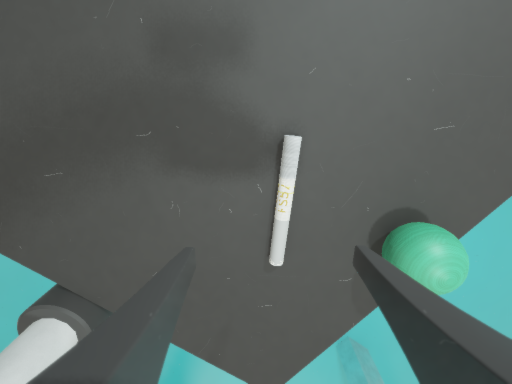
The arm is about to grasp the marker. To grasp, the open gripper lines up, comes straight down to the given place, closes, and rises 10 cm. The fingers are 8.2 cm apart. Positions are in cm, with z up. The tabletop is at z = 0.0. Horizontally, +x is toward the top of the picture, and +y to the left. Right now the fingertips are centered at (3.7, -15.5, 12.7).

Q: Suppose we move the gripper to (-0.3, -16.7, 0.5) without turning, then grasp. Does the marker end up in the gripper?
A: Yes

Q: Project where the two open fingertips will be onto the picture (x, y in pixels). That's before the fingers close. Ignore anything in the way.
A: (237, 221) and (313, 220)

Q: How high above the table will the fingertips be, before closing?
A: 0.5 cm

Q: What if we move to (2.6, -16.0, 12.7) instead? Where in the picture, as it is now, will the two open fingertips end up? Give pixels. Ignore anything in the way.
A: (208, 273) and (361, 272)

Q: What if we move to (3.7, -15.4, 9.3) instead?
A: (207, 226) and (331, 224)

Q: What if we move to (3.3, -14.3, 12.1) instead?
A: (176, 256) and (326, 254)

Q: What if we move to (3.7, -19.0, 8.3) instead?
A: (261, 219) and (378, 218)
